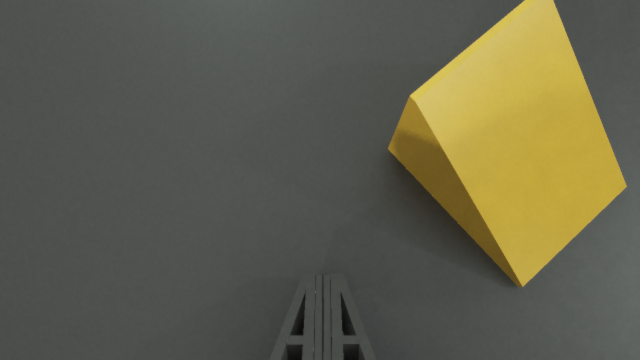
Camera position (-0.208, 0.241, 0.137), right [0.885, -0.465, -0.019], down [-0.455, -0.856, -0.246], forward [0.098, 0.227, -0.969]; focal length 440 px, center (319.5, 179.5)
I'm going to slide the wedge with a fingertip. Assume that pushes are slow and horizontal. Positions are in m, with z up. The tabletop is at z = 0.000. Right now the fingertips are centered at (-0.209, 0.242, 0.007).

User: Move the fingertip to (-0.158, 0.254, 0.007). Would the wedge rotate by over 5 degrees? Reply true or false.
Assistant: false
